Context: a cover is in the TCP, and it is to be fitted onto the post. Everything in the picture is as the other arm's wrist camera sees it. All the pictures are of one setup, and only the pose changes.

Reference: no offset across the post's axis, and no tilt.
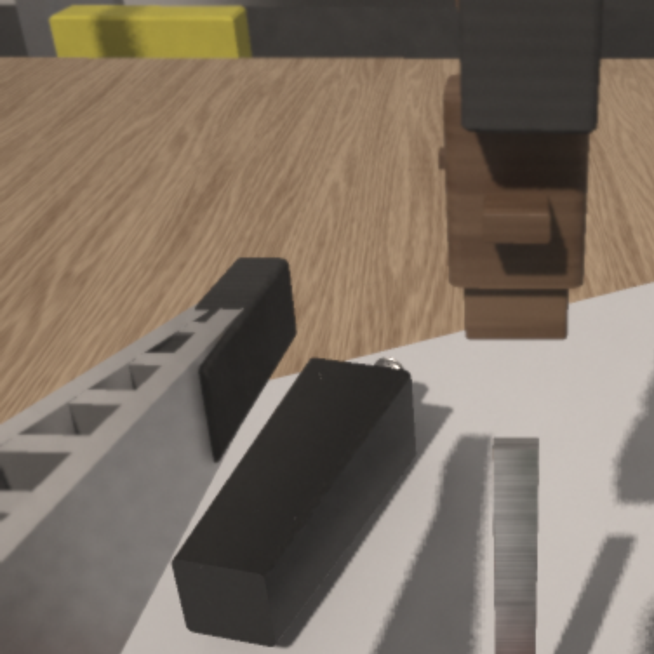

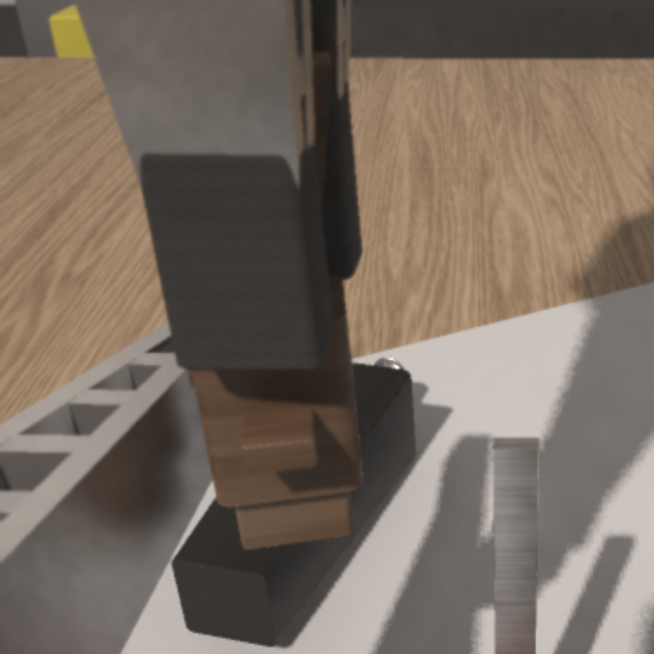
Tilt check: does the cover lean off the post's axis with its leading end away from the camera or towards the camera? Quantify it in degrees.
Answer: 0°

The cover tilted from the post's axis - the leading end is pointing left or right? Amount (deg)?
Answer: 0°

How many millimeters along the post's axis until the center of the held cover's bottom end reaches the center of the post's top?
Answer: 0.2 mm

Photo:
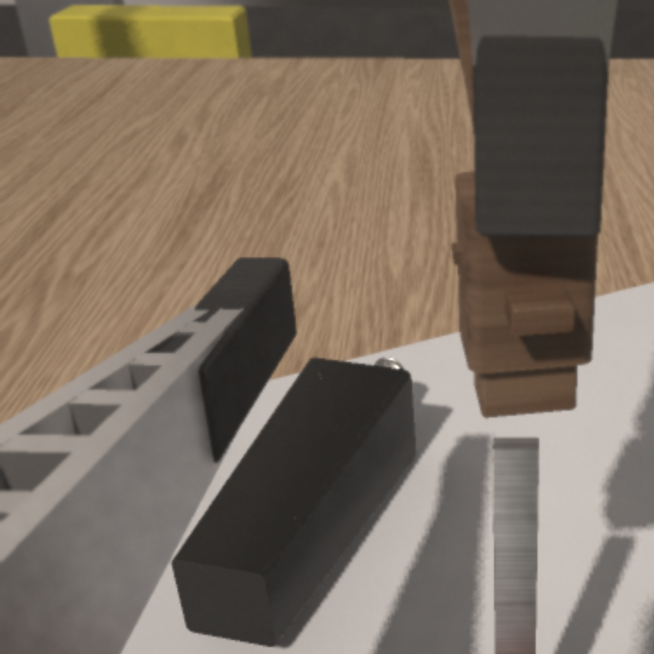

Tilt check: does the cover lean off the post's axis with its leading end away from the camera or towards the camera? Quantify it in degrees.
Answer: 0°

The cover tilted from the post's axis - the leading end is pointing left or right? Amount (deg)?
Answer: 0°

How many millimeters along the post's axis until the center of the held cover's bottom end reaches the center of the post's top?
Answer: 6.7 mm

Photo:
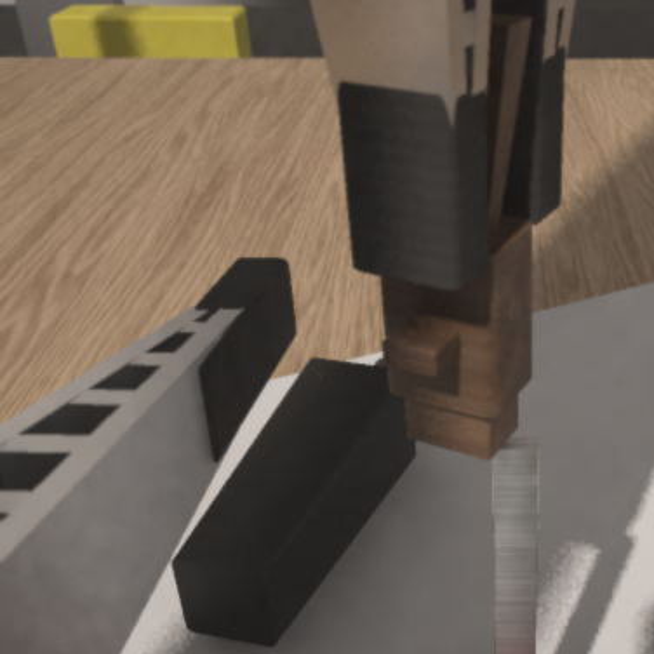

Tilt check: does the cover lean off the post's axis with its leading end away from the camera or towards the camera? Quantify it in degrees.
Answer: 0°

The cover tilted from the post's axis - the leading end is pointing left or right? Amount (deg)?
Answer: 1° right

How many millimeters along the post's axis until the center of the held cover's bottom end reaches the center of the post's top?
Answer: 1.7 mm

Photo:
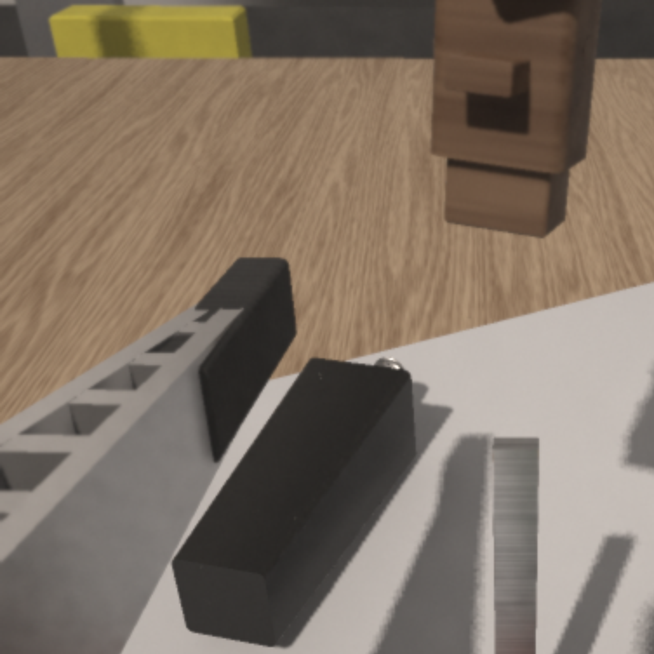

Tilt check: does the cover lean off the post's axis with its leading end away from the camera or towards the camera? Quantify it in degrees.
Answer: 7° towards

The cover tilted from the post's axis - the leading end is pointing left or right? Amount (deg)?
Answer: 4° left

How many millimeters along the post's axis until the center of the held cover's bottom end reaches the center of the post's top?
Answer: 33.8 mm
